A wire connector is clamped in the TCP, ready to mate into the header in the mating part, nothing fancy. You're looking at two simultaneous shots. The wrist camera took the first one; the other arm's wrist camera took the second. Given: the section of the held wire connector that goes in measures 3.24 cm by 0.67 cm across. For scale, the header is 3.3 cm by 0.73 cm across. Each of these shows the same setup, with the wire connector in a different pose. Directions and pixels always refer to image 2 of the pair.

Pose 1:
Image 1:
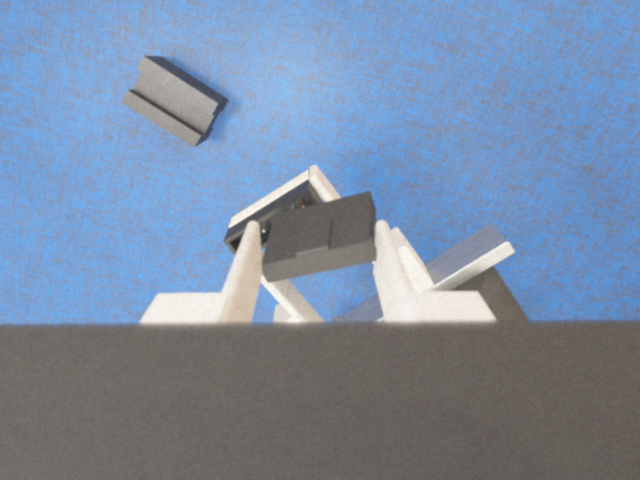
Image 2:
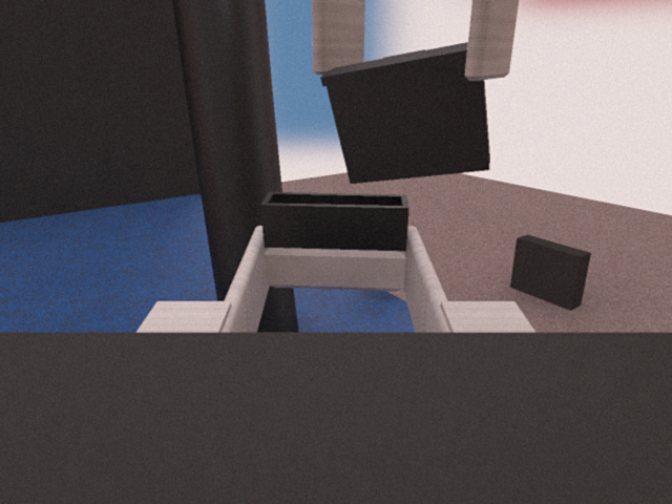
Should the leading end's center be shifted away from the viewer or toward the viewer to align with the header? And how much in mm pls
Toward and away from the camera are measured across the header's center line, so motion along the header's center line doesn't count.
1.5 mm away
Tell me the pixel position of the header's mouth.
(335, 199)
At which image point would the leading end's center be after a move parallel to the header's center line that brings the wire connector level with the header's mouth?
(416, 203)

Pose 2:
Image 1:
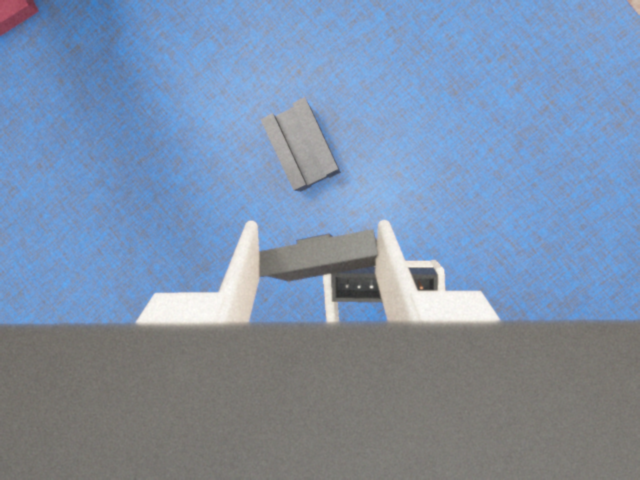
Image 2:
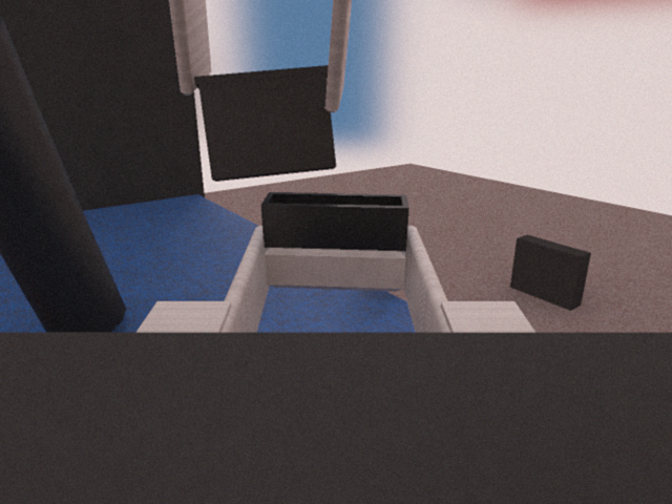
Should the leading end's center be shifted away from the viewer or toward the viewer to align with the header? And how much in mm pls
11.4 mm toward
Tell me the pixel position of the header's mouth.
(335, 199)
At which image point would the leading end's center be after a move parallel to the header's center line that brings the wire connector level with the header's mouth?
(276, 187)

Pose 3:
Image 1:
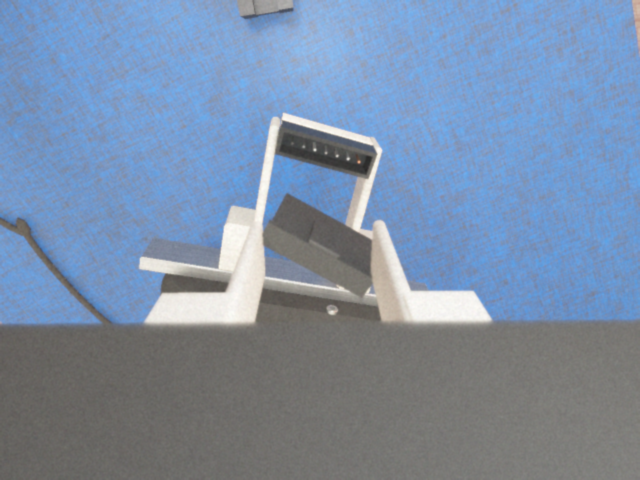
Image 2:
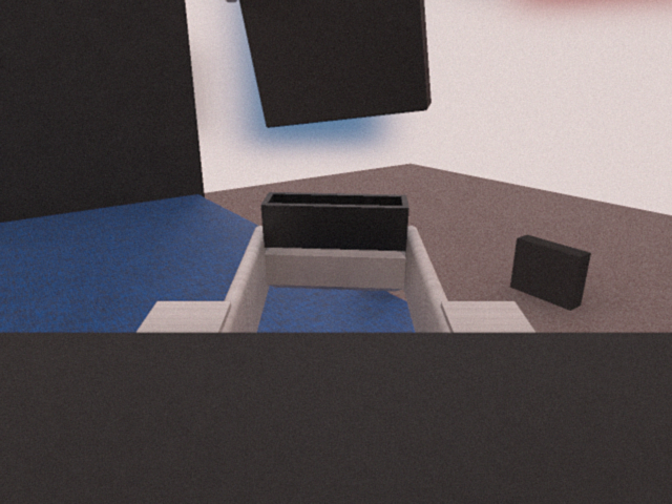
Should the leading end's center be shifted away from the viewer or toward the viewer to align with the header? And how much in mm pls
16.6 mm away
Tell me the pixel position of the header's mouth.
(335, 199)
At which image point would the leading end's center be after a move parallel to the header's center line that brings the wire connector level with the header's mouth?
(346, 224)

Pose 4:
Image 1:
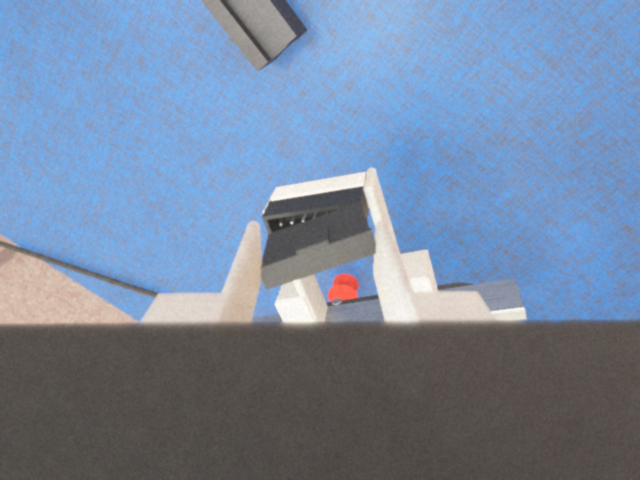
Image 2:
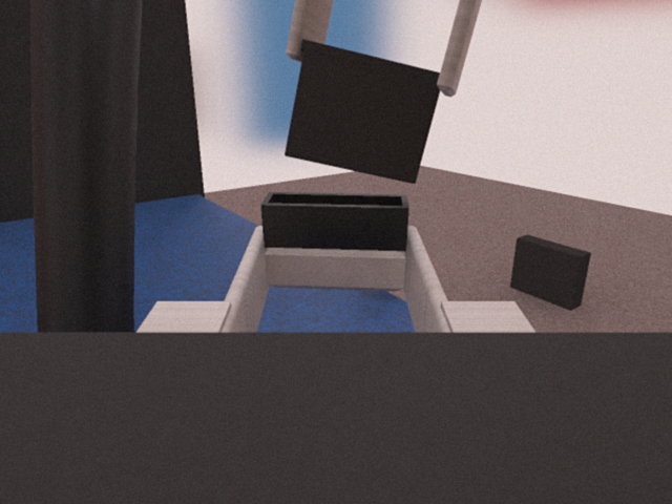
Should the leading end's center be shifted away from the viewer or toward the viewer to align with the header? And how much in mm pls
2.0 mm toward
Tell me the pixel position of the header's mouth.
(335, 199)
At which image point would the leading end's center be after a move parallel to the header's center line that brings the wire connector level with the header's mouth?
(349, 197)

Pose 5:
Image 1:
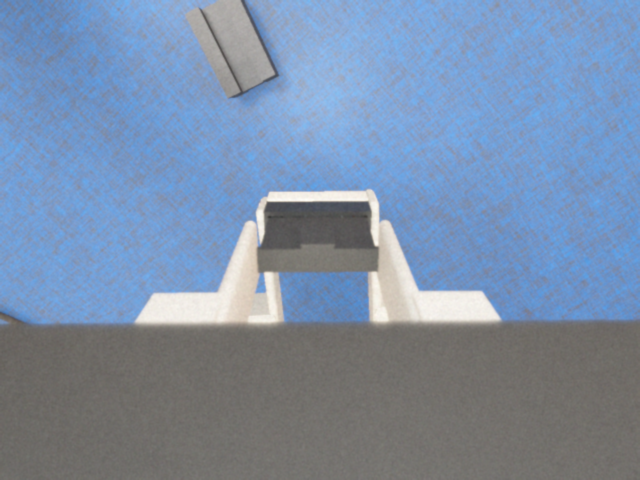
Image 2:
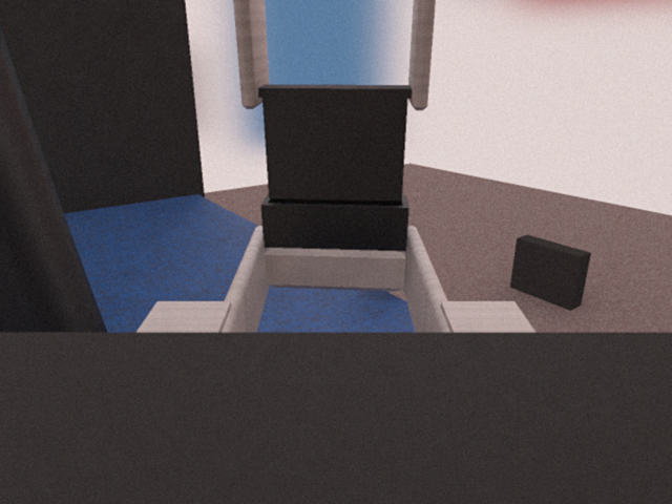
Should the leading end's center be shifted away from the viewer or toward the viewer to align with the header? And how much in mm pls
0.0 mm
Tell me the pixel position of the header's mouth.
(335, 199)
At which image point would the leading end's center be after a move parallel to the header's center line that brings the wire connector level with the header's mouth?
(335, 199)
